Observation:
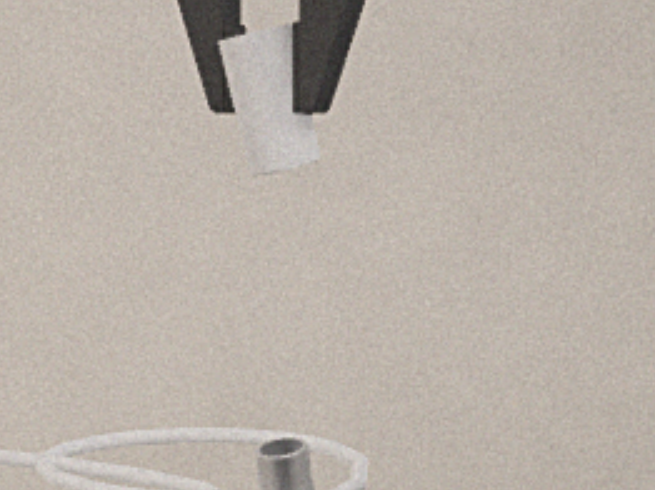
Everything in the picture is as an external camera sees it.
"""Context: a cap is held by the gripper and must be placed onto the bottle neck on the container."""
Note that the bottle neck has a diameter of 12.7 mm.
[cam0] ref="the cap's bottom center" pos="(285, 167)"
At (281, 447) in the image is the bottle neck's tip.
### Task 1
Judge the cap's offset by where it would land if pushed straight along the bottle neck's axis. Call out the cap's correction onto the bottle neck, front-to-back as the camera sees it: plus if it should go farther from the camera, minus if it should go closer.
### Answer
-10.9 mm
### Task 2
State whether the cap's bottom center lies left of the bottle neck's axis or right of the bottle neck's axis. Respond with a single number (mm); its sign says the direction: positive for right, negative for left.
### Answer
9.9
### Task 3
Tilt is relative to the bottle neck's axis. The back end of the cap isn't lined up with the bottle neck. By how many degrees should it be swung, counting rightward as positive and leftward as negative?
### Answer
+5°
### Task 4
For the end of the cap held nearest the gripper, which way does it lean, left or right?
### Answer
left
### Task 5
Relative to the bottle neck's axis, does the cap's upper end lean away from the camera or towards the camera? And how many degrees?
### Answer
Away, 6°
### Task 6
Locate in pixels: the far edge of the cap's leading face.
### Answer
(285, 164)
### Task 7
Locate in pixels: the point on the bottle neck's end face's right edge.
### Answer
(308, 443)
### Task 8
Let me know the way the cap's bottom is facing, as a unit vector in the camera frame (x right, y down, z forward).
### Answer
[0.22, 0.90, 0.36]
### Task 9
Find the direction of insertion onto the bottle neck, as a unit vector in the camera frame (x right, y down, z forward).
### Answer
[0.13, 0.87, 0.47]
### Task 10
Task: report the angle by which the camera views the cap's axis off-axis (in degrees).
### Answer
86°
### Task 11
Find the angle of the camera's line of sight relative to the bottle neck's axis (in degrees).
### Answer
69°
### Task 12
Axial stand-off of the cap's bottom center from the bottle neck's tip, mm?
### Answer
60.0 mm
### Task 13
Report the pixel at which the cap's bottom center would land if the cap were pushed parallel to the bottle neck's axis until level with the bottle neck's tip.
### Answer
(320, 425)
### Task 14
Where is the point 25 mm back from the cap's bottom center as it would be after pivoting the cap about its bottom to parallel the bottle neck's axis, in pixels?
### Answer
(269, 46)
